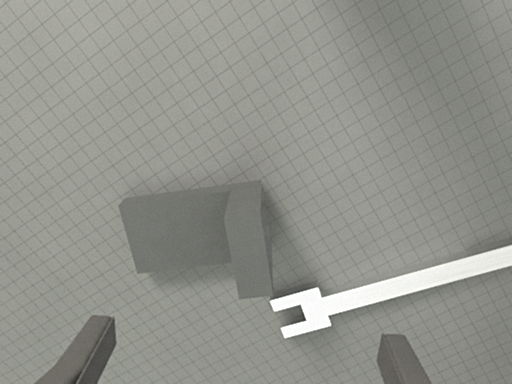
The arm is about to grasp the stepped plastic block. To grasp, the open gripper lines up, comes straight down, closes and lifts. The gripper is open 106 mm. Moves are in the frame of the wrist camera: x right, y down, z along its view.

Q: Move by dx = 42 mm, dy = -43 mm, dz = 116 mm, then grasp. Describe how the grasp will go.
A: A finger hits the stepped plastic block on the way in.

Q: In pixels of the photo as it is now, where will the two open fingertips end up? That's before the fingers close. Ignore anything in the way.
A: (235, 211) and (391, 220)

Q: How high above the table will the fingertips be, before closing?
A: 32 mm

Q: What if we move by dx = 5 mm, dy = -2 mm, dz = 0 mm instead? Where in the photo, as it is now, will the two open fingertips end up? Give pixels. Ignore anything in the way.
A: (128, 326) and (391, 343)

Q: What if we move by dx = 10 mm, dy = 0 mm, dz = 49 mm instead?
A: (167, 299) and (371, 312)

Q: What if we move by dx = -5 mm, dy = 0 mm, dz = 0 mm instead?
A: (103, 330) and (367, 347)

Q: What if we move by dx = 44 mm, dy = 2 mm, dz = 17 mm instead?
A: (228, 322) and (467, 337)

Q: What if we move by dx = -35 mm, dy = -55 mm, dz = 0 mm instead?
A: (27, 192) and (290, 209)

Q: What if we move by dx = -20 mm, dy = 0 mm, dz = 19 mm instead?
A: (84, 316) and (322, 331)
